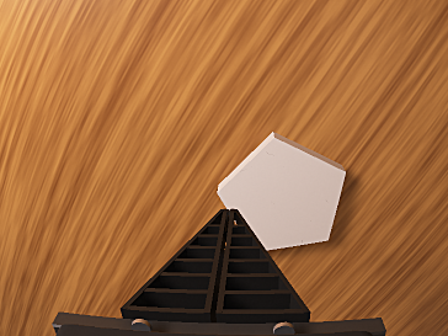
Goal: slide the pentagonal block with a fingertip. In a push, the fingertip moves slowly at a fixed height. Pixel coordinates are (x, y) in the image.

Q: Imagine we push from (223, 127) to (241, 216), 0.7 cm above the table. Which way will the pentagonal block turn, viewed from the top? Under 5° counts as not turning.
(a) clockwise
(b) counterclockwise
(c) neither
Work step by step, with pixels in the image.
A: In the image, it goes mostly down.
The center of mass is at (283, 197).
The push's line passes left of the center of mass.
Pushing down, left of the center of mass, turns it counterclockwise.
Answer: b
